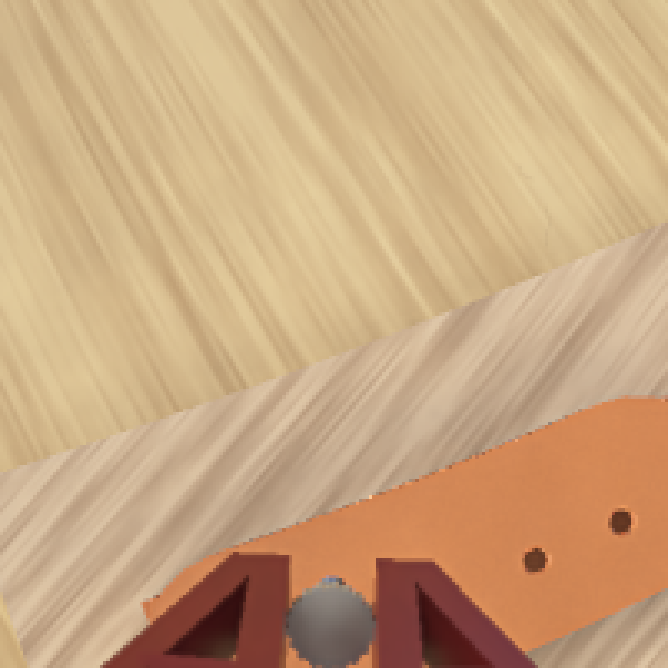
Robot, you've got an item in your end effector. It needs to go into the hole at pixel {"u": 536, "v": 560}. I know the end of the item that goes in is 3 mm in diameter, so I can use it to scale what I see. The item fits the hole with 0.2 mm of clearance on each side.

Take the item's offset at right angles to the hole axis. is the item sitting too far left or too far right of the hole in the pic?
too far left
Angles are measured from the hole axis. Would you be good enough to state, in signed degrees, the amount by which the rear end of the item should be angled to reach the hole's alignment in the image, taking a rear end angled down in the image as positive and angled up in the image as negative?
-4°
